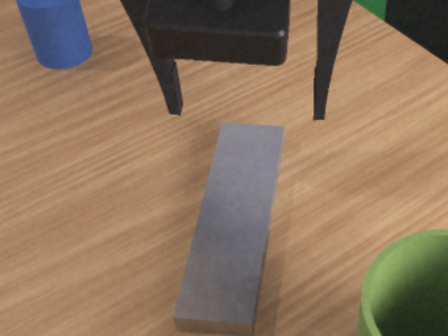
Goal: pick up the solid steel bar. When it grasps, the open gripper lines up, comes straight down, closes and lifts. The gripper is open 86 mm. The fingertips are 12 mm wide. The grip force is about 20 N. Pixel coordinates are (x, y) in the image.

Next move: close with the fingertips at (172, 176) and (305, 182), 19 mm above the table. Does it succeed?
No
